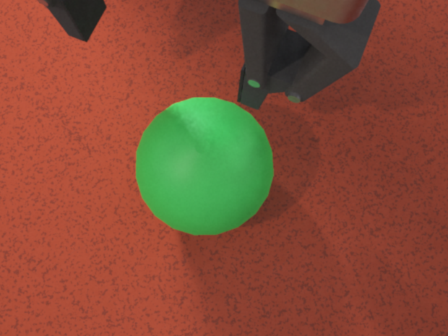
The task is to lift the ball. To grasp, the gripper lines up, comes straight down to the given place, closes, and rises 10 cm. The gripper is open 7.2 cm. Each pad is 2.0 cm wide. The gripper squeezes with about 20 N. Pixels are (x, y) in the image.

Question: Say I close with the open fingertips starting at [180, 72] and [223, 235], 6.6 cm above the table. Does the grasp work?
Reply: No
